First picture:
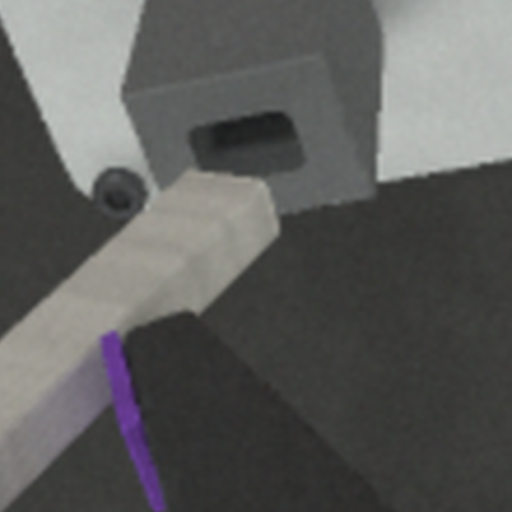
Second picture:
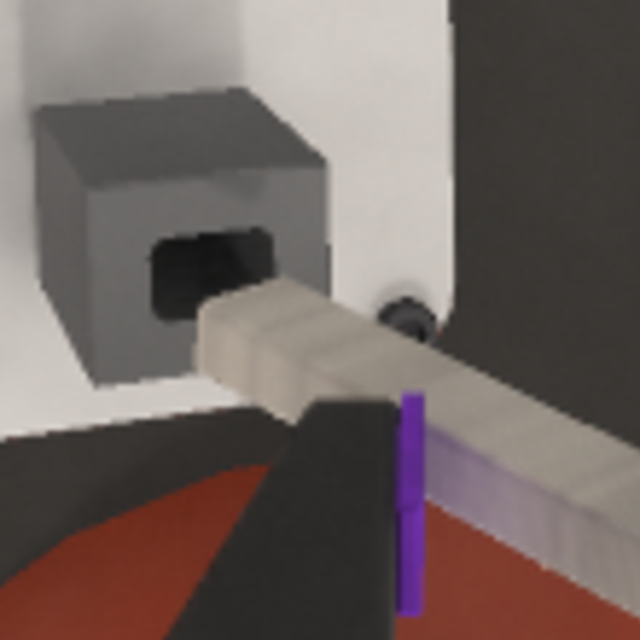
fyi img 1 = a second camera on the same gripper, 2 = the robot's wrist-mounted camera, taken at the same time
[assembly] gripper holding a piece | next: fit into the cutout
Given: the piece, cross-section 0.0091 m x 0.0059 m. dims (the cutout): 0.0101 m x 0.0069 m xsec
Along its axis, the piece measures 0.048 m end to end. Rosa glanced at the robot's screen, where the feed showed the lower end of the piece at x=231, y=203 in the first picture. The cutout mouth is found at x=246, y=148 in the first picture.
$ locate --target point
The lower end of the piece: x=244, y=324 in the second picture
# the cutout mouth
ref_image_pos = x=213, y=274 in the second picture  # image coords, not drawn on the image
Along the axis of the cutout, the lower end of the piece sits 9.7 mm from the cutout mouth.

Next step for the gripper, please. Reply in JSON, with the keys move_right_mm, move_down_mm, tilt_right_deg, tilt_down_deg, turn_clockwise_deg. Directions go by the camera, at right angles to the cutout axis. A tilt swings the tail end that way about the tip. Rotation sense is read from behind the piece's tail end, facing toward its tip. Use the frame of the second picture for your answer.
{"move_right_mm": -0.1, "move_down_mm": -1.0, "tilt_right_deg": -26, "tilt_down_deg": -6, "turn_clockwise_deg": -2}
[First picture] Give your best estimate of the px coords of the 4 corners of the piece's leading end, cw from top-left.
x=182, y=169, x=266, y=179, x=282, y=238, x=198, y=225
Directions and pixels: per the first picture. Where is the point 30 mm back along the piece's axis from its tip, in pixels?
x=24, y=400
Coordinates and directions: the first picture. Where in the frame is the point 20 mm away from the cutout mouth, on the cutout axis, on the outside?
x=224, y=285
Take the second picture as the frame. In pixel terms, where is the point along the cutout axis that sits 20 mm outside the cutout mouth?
x=276, y=356
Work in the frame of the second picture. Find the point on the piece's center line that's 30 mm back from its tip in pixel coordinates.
x=534, y=476
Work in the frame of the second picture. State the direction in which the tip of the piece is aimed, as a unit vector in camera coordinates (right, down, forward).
[-0.71, -0.19, 0.68]
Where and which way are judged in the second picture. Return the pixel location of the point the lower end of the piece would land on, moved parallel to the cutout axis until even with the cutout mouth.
x=215, y=286
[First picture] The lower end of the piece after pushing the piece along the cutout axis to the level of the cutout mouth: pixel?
x=241, y=140
